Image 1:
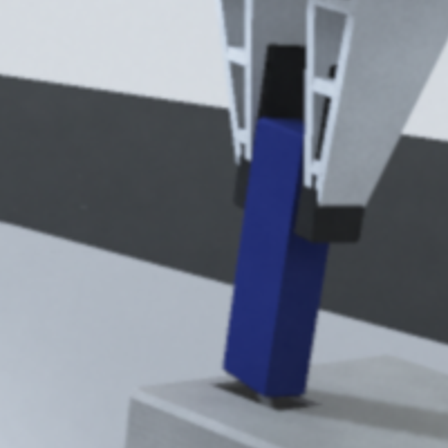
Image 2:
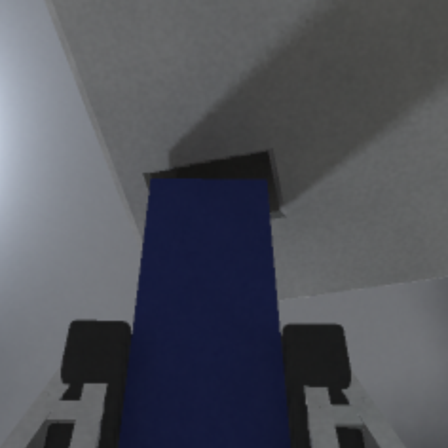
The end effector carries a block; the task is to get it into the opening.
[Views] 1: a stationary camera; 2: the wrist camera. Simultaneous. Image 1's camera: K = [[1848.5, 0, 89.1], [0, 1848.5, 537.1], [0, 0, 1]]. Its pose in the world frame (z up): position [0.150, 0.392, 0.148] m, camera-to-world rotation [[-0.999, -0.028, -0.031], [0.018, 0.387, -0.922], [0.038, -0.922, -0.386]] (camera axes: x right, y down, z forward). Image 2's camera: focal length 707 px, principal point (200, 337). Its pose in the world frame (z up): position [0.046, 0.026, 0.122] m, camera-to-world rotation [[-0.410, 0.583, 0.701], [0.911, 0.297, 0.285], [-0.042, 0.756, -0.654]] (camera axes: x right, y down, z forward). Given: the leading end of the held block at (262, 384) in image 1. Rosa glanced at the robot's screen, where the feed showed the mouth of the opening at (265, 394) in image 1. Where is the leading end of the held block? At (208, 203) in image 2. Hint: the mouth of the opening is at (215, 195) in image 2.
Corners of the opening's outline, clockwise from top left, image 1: (214, 385), (252, 380), (316, 404), (278, 409)
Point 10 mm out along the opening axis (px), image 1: (271, 344)
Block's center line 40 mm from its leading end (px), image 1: (293, 179)
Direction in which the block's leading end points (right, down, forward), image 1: [-0.11, 0.92, 0.38]
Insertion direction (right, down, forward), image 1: [-0.10, 0.94, 0.34]
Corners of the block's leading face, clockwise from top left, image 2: (155, 179), (262, 181), (258, 226), (157, 224)
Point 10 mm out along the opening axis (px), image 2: (212, 235)
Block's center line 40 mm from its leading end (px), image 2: (205, 418)
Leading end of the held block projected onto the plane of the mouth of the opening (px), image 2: (209, 196)
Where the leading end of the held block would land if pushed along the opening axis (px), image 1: (261, 393)
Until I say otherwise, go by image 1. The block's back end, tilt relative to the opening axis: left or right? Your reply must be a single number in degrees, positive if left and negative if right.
-1
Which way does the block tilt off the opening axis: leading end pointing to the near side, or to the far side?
Far side
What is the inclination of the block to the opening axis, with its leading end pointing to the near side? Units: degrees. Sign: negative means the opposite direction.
-2
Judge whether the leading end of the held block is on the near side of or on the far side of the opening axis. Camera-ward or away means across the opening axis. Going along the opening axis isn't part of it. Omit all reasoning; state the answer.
Far side
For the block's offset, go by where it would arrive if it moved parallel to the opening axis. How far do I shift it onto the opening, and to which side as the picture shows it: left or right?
0.8 mm to the right
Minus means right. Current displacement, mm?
0.8 mm
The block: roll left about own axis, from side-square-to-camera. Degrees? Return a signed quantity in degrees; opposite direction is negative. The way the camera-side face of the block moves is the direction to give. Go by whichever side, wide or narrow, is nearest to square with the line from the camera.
-33
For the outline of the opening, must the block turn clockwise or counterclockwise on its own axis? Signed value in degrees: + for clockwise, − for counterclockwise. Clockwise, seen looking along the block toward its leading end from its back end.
-14
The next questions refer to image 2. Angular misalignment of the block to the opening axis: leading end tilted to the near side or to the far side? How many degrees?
0°
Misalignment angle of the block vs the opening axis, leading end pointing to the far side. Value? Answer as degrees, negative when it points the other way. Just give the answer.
0
